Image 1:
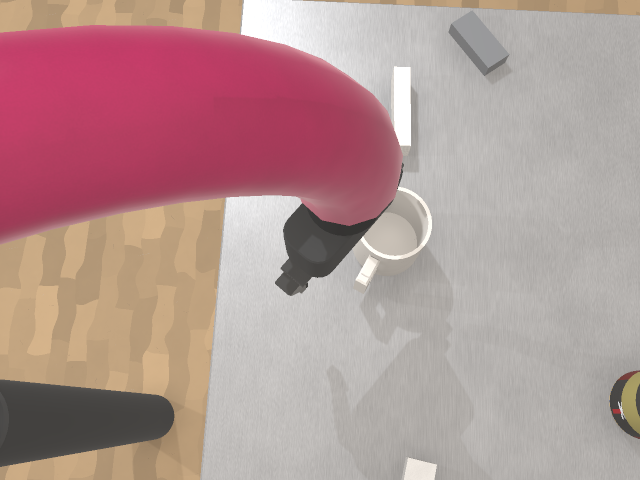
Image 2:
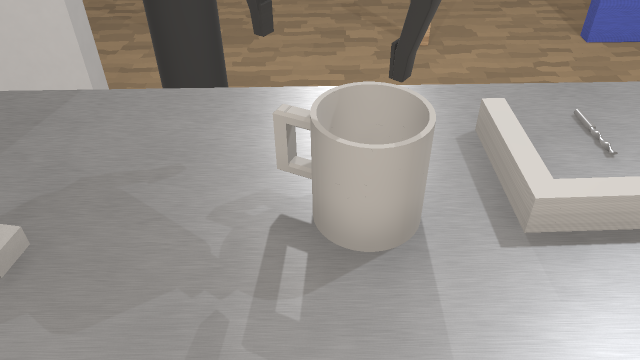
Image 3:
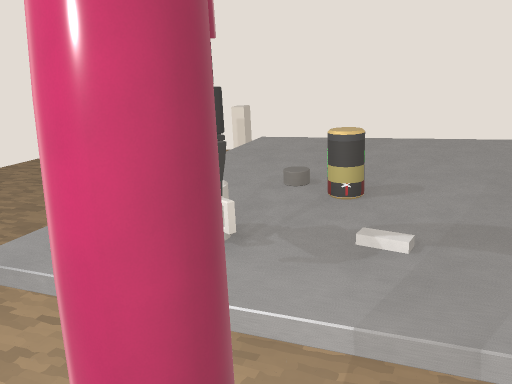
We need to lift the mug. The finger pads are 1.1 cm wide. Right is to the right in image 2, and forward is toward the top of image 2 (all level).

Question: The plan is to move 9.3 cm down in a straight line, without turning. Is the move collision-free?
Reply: No.
